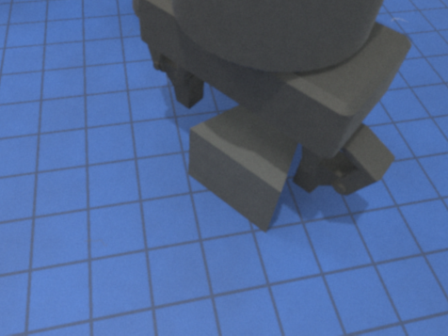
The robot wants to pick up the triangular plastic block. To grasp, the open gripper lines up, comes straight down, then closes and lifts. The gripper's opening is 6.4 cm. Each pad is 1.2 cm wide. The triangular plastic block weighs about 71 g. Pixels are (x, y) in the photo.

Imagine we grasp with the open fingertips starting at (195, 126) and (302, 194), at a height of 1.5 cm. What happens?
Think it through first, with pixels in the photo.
Way in: clear.
The fingers overlap it by 2.4 cm from their tips.
Width at the pads: 4.2 cm
Once gripped, the pads press on it about 15° from head-on.
Weight: about 71 g
Center of mass: (262, 146), 0.8 cm horizontally from the middle of where it's gripped
The pads can hold that.
Answer: It's held firmly, and lifts cleanly.
